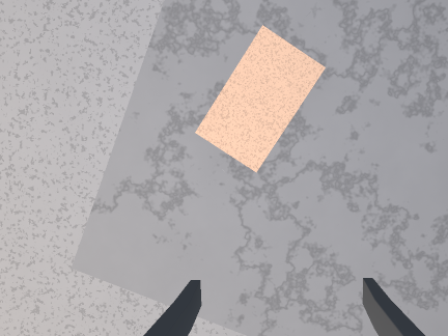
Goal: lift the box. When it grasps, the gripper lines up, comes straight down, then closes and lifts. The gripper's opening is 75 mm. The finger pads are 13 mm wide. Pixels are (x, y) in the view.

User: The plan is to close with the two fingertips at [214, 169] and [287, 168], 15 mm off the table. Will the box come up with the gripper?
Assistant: No.
